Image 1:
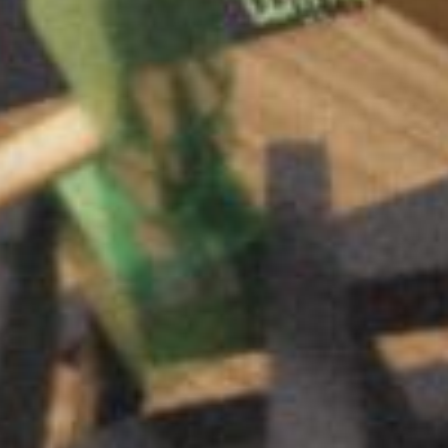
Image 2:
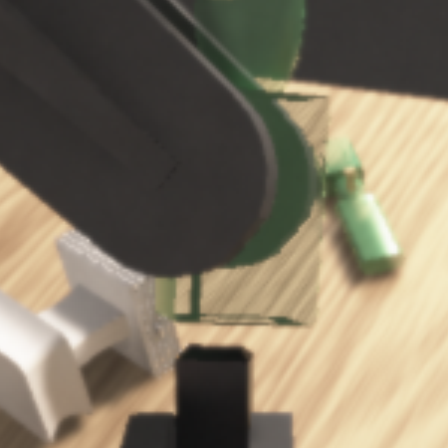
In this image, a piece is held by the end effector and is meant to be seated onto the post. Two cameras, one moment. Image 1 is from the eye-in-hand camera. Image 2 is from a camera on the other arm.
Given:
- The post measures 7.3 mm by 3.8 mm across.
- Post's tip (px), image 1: [117, 342]
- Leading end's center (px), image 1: [165, 291]
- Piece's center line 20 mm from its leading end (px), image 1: [149, 184]
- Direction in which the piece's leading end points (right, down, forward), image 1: [0.02, 0.41, 0.91]
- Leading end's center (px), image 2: [234, 320]
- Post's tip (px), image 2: [214, 346]
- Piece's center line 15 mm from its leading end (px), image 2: [242, 157]
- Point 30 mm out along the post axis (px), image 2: [214, 24]
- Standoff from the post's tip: 4 mm
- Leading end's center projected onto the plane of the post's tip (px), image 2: [234, 356]
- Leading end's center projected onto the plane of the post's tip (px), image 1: [161, 307]

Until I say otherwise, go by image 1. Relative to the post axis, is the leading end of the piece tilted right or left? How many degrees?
7° right

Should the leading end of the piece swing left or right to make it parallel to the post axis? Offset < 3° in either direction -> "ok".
Left

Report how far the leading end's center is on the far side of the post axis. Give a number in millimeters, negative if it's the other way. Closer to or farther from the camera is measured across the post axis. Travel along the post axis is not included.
3

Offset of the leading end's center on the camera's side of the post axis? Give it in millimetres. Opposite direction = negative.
-3

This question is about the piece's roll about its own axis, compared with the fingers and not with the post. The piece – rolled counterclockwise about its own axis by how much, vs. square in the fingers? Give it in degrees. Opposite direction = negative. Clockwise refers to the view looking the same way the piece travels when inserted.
30

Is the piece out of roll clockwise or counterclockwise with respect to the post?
Counterclockwise

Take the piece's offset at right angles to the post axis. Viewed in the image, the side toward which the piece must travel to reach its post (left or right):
Left

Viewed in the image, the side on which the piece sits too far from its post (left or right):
Right

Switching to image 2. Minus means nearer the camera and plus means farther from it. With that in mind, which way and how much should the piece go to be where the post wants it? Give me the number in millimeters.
+4 mm

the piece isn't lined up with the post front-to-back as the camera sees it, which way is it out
forward, toward the camera
